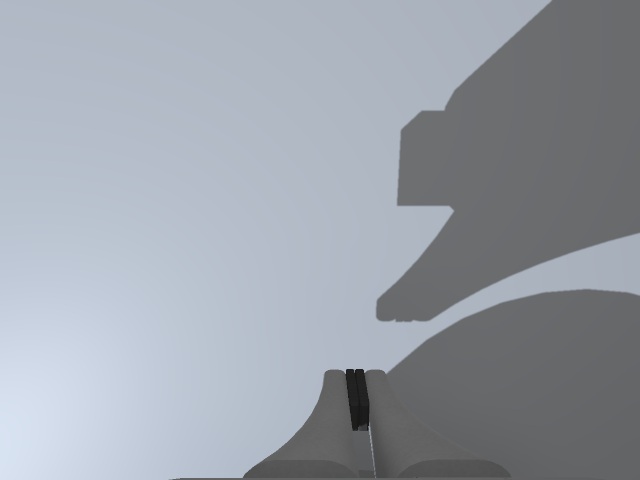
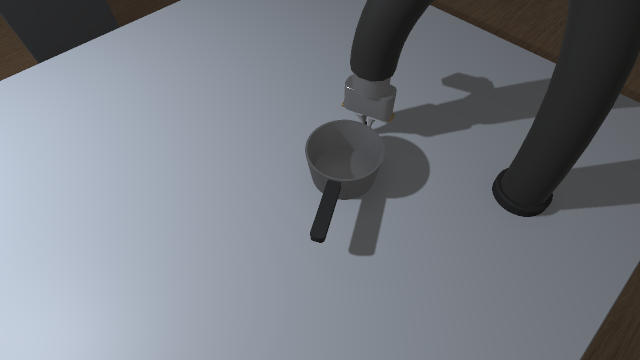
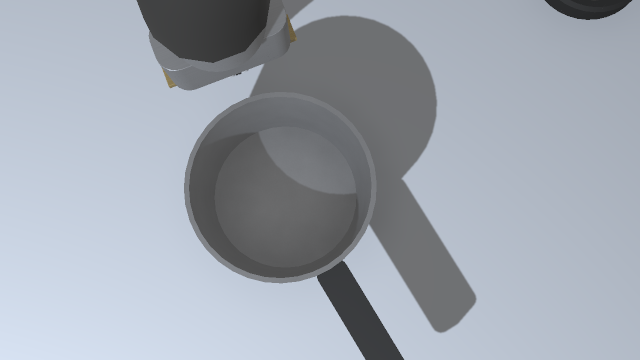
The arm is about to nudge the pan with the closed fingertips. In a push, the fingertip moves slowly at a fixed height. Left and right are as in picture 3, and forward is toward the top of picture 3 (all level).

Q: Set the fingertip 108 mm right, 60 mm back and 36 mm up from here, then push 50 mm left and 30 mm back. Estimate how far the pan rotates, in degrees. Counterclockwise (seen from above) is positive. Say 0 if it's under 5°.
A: 0
